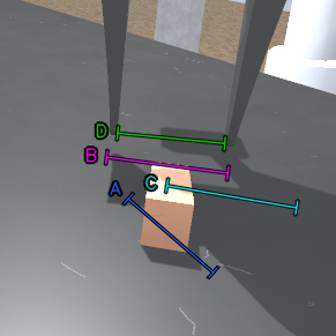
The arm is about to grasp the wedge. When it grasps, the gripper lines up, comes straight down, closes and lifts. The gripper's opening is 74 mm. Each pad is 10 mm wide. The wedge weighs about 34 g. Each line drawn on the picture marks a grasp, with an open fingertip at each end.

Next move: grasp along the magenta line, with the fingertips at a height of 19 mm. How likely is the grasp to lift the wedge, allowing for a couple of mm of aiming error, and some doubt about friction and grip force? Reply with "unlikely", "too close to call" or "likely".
unlikely
